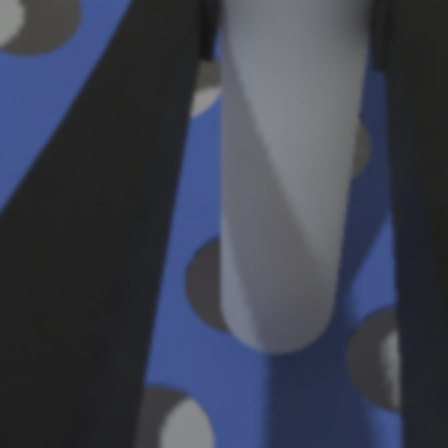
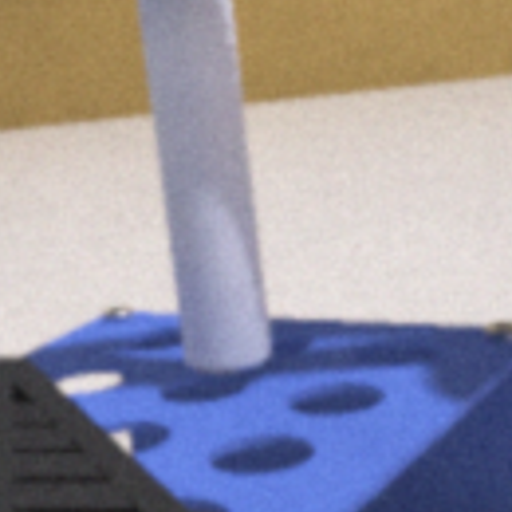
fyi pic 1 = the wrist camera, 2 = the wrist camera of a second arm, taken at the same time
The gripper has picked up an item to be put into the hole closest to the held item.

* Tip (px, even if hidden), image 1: (277, 302)
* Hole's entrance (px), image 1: (241, 281)
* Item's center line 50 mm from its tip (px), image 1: (290, 99)
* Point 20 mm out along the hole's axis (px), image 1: (242, 209)
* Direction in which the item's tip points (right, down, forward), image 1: [-0.07, 0.63, 0.77]
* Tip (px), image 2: (228, 360)
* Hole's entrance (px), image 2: (202, 388)
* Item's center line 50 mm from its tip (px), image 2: (191, 61)
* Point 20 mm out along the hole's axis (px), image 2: (187, 270)
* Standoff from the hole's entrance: 2.8 mm
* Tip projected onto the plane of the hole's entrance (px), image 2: (230, 377)
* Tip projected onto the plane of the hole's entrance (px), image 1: (276, 312)

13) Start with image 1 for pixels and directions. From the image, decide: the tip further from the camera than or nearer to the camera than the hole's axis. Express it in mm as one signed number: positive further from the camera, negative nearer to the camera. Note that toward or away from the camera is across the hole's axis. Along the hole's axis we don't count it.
-4.2

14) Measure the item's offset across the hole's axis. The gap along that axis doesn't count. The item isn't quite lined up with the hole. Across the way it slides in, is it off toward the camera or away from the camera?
toward

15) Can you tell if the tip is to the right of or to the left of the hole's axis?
Right

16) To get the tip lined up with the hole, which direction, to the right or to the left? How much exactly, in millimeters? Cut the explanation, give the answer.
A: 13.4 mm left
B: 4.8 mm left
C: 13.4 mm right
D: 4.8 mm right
B

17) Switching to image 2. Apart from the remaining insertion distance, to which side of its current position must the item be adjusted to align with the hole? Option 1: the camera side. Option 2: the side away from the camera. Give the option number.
1

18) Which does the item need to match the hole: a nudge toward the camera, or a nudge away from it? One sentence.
It needs a nudge toward the camera.
